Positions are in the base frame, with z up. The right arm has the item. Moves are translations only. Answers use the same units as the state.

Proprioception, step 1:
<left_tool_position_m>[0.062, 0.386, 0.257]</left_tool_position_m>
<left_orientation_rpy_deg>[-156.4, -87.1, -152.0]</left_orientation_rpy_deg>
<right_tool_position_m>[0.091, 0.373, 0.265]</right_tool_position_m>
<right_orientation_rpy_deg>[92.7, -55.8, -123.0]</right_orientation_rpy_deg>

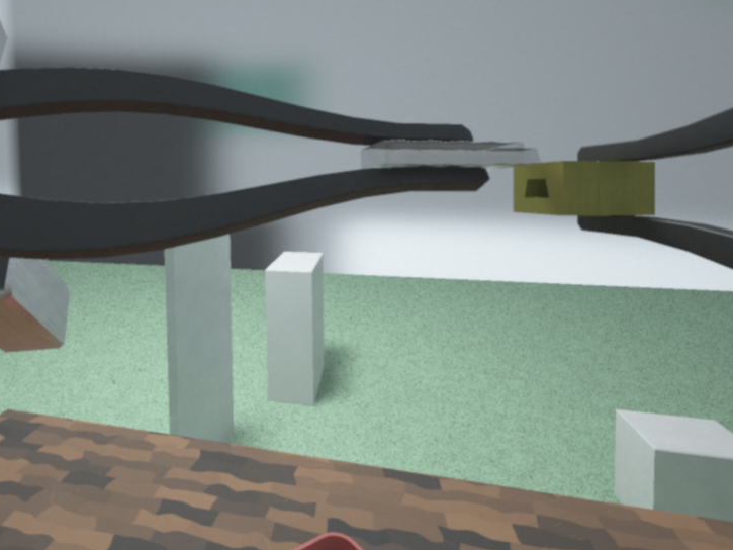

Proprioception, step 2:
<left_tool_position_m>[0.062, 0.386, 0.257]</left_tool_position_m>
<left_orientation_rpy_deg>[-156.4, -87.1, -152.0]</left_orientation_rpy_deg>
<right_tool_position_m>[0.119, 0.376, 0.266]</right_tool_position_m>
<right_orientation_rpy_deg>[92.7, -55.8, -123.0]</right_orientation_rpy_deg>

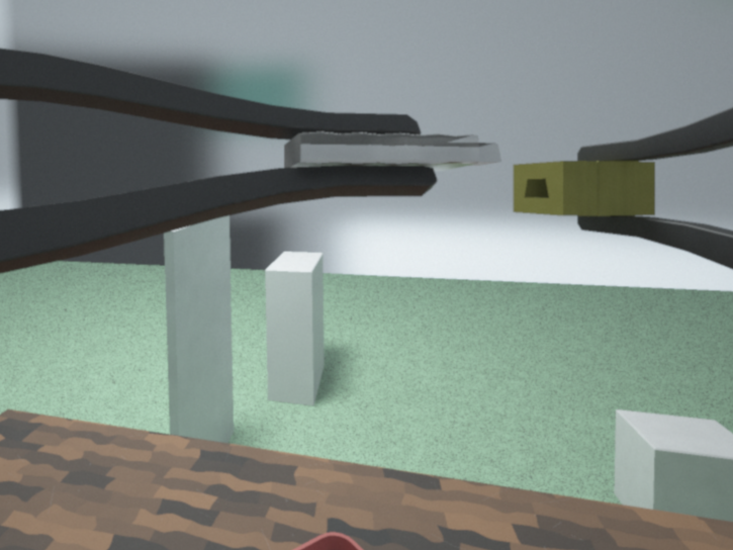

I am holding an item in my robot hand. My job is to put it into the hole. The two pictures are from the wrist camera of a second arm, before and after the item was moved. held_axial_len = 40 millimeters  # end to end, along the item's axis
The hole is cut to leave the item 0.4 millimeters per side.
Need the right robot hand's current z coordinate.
0.266
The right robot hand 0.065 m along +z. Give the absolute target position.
[0.119, 0.376, 0.331]
